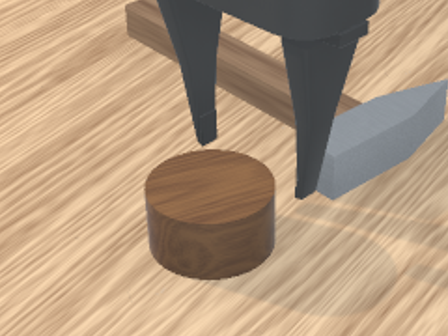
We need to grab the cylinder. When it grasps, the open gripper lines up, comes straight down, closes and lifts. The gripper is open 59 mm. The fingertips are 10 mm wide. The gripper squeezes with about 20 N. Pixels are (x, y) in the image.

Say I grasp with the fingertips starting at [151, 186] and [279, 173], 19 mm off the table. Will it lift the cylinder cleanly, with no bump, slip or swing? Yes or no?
No
